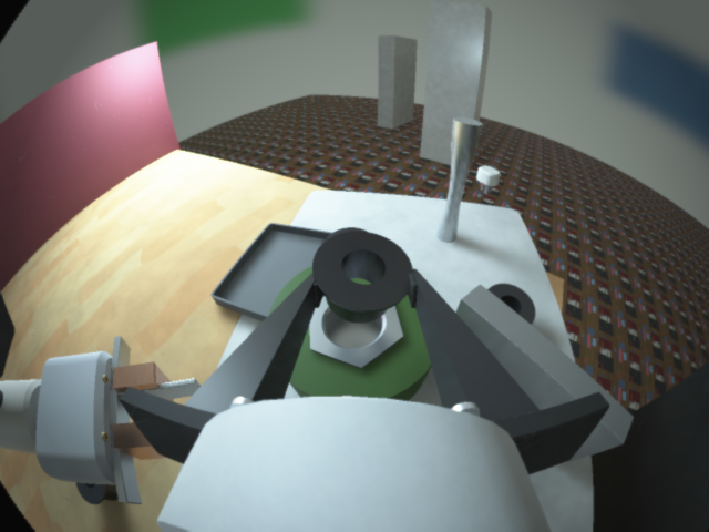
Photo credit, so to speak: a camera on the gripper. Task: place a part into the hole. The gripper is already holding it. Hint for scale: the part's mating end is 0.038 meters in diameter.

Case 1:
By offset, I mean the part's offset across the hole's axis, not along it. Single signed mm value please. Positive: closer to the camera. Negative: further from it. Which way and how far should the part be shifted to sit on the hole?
-1.8

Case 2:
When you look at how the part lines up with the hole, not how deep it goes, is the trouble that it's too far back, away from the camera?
No

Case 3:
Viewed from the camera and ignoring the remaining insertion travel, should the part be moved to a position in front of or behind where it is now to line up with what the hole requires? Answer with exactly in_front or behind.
behind

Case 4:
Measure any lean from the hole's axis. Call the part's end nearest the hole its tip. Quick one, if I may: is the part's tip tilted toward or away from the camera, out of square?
Away

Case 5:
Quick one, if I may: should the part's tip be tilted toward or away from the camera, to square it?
Toward

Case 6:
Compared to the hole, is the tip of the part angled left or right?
Left.

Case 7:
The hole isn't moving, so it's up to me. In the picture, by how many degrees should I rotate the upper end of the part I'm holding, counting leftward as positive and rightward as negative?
8°

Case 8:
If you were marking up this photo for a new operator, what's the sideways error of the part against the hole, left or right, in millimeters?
Right, 4.1 mm
